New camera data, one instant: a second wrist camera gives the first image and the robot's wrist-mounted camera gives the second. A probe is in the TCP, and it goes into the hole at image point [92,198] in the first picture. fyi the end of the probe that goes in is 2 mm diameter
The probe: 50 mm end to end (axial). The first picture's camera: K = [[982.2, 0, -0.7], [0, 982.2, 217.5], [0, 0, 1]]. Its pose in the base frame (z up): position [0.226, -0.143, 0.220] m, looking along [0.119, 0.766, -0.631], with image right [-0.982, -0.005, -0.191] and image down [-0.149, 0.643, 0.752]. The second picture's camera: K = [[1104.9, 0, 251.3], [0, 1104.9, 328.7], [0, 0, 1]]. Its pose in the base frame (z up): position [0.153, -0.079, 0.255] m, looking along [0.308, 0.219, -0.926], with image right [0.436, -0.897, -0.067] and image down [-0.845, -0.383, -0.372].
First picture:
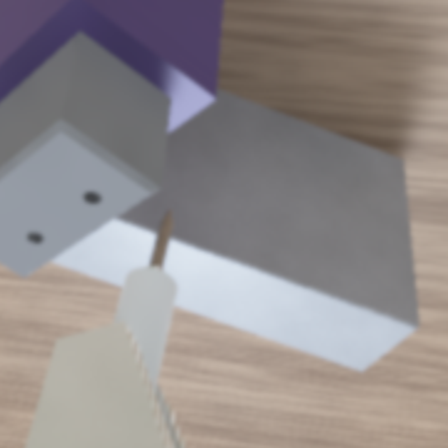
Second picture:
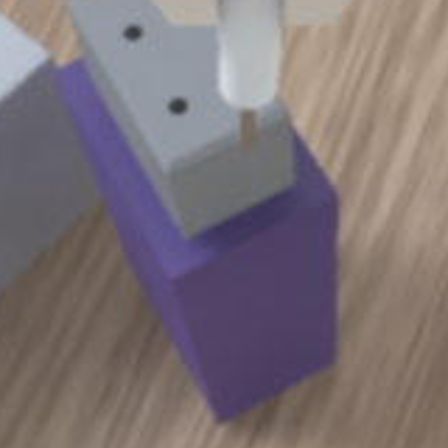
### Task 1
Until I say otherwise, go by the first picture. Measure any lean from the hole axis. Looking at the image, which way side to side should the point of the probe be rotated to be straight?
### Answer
Left
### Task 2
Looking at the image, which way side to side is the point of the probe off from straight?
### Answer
Right
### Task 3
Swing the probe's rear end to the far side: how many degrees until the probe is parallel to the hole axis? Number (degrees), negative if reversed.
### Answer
+3
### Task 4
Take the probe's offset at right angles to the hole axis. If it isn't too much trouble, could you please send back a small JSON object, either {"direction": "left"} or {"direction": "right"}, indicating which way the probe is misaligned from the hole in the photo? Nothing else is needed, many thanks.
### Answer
{"direction": "right"}
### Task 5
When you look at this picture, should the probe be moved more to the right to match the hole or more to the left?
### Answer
left
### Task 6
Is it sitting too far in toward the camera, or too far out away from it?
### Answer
Too far in toward the camera
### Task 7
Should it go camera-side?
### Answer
No.
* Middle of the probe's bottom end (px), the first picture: (169, 209)
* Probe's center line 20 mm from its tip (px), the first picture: (143, 317)
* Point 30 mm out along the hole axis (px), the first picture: (66, 344)
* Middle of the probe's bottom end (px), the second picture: (246, 153)
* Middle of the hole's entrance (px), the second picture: (178, 106)
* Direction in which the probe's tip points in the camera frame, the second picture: [-0.02, 0.44, 0.90]
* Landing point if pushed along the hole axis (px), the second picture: (255, 212)
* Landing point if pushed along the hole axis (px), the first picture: (178, 127)
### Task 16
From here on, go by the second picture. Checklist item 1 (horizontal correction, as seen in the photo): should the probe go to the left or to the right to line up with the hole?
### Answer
Left
